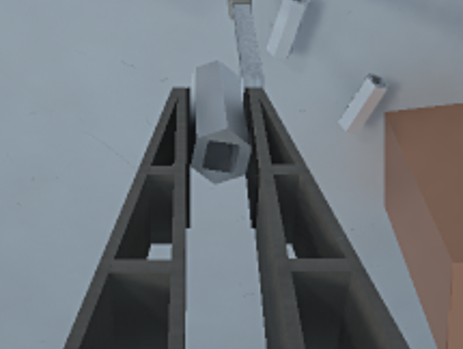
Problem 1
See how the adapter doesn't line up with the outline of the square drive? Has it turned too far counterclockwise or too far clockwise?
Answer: clockwise
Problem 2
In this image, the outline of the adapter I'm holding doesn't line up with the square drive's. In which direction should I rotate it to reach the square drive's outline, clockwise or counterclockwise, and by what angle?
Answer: Counterclockwise, 10.9°.
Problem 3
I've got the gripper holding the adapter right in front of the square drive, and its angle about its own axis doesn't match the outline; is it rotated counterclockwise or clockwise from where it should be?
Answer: It's rotated 10.9° clockwise from where it should be.
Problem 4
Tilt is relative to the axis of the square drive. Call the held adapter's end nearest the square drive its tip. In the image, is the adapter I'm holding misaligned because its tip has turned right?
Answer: No
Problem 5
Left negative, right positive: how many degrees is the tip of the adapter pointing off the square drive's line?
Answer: -1.8°
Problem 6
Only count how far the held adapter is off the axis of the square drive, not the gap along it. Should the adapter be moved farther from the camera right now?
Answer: Yes
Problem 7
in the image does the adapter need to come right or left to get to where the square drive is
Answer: right
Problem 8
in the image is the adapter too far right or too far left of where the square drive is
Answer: too far left
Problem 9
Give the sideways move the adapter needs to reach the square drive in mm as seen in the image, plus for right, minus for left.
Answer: +10 mm
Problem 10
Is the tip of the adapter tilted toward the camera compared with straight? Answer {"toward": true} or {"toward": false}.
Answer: {"toward": false}
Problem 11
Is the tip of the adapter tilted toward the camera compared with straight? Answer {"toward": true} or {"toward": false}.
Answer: {"toward": false}
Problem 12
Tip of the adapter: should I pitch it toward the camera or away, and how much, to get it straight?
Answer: Toward, 11.1°
